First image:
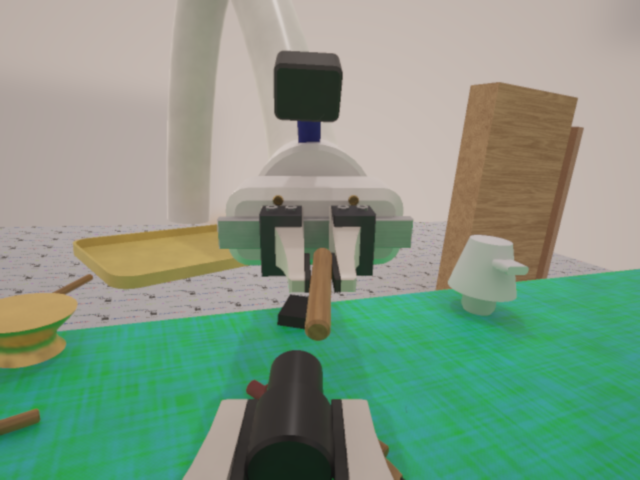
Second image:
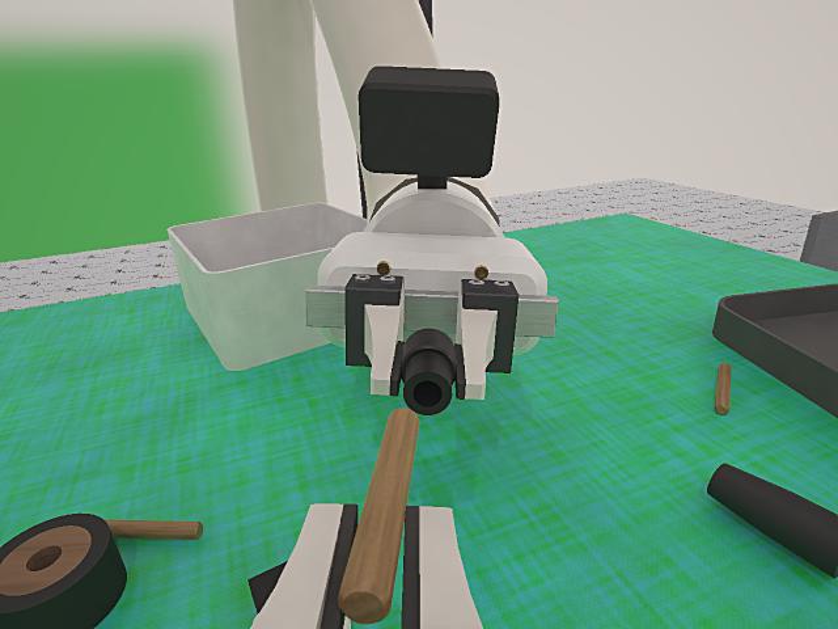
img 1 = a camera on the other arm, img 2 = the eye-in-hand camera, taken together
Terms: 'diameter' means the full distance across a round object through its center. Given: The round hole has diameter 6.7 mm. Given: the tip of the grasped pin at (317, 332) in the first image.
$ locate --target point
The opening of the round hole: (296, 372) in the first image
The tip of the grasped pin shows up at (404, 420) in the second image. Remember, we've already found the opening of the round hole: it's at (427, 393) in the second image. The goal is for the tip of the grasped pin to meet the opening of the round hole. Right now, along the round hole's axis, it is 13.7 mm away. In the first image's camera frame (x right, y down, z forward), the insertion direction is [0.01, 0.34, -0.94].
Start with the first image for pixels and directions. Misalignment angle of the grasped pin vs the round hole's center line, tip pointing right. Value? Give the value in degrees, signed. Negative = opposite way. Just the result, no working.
-3
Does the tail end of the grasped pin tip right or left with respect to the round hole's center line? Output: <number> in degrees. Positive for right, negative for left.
3
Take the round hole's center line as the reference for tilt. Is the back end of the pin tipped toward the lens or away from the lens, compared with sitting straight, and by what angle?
Toward the lens, 3°
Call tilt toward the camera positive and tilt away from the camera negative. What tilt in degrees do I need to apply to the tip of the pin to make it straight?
+3°
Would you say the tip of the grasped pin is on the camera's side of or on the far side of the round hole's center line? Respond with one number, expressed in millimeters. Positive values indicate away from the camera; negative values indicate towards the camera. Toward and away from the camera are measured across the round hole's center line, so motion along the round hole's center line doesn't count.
-1
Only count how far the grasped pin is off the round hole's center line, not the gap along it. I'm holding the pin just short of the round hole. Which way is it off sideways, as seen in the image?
Right.
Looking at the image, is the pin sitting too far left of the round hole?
No
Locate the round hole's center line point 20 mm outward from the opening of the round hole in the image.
(300, 321)
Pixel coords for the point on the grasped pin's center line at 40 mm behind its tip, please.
(322, 261)
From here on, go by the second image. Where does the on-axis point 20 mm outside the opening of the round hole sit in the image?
(425, 443)
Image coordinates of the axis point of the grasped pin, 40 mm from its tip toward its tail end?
(370, 572)
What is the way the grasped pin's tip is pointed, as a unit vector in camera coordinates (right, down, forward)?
[0.08, -0.29, 0.96]
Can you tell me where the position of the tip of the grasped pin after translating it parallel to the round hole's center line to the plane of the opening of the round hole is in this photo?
(407, 388)
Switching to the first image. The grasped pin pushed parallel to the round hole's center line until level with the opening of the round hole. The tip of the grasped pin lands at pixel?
(317, 368)
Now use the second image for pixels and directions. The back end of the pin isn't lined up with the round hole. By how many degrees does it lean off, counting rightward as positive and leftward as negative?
-3°
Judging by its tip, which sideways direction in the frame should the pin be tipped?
Left
